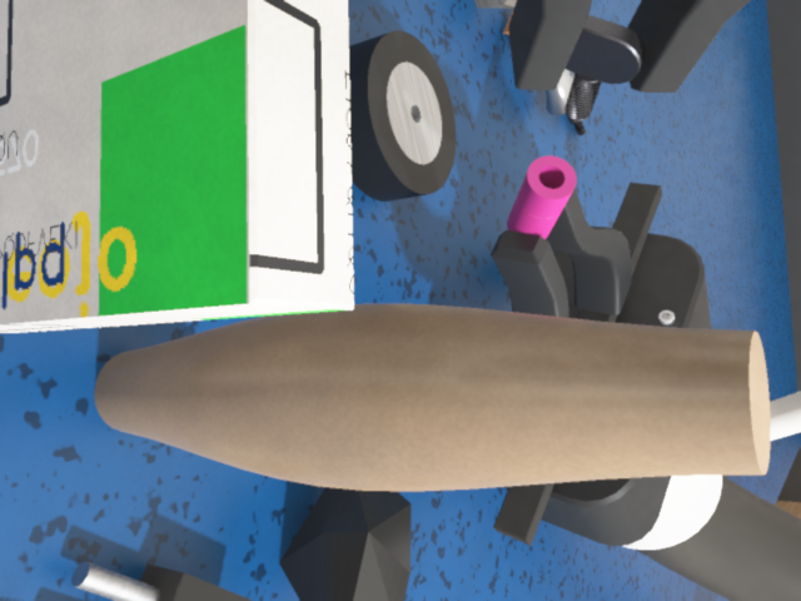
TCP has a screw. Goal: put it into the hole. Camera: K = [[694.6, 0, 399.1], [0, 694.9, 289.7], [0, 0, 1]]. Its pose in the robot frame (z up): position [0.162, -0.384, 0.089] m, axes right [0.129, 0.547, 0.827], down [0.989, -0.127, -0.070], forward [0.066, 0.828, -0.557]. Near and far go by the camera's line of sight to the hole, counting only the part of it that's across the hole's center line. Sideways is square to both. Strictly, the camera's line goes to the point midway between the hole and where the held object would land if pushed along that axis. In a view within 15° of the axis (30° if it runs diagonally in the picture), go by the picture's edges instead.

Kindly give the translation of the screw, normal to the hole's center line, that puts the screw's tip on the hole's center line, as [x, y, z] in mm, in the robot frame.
[-0.5, 1.3, 1.2]
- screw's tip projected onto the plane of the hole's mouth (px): x=544, y=180
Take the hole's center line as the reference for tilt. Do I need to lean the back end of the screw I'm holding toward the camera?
No.
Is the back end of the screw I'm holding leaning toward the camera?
Yes.
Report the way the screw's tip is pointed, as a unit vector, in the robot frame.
[0.42, 0.76, -0.50]
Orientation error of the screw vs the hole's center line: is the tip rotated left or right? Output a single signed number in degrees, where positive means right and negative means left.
+4.8
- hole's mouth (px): x=551, y=177
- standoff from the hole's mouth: 25.8 mm
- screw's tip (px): x=577, y=110
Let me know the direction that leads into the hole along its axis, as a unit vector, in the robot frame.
[0.41, 0.70, -0.58]
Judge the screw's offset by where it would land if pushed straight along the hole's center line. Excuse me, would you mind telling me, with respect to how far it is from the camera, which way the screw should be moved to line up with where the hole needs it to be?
Farther from the camera
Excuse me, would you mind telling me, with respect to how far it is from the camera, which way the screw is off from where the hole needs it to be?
Too near the camera
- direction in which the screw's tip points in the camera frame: [0.05, 0.35, 0.93]
